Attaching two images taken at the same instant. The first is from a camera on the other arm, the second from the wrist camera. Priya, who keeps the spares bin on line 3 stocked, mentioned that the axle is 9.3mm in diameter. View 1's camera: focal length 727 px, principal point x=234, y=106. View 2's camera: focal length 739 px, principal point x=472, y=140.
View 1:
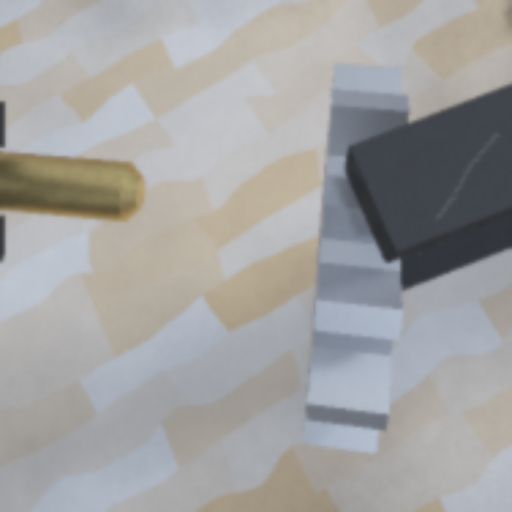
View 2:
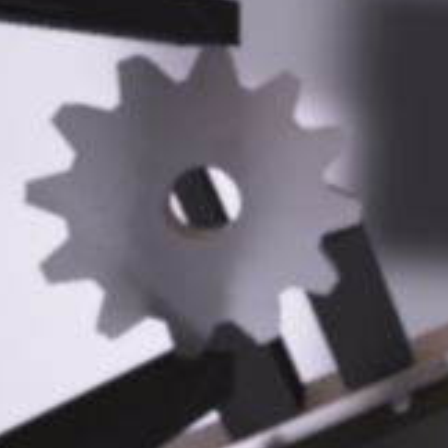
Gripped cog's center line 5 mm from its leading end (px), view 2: x=203, y=200
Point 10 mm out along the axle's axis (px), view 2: x=178, y=114
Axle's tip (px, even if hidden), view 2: x=186, y=113
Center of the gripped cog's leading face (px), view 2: x=207, y=196
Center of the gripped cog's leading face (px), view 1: x=319, y=244
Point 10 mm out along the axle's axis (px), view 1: x=205, y=198
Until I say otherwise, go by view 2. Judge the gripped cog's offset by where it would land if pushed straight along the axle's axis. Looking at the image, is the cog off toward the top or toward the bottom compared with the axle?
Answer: It's off toward the bottom of the image.
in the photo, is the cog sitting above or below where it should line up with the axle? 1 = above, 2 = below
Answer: 2
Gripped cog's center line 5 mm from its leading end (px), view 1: x=358, y=248
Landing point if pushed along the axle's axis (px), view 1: x=113, y=225
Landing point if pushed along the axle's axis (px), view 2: x=225, y=177
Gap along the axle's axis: 0.0275 m
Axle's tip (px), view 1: x=141, y=193
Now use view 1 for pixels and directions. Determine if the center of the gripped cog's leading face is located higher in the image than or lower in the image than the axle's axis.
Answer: Lower
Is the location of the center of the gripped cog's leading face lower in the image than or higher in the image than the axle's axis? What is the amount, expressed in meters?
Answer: 0.0049 m lower
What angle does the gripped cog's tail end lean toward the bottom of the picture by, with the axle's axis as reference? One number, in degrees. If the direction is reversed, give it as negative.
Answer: 0.7
